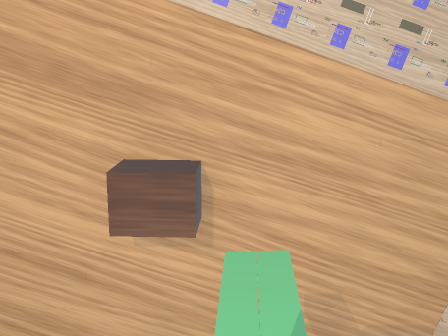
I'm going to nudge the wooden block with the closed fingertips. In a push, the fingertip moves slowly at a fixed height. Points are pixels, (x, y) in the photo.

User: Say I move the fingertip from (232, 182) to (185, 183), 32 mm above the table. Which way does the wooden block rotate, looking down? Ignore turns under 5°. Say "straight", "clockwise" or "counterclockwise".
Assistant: counterclockwise
